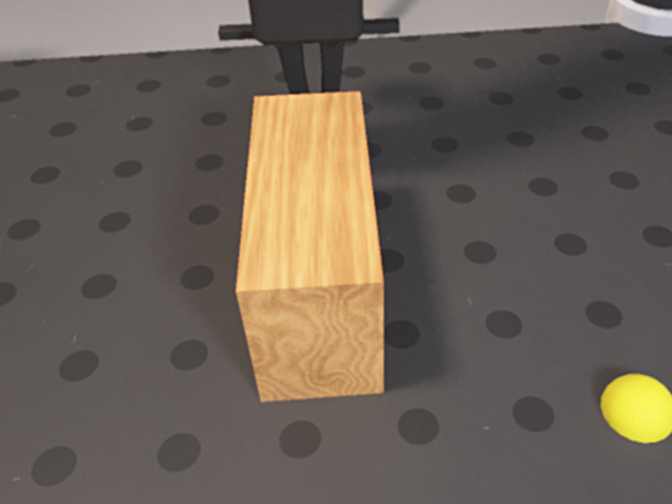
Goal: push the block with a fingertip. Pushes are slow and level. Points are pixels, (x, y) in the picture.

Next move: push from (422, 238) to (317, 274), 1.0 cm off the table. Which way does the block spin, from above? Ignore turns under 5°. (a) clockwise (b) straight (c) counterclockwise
b
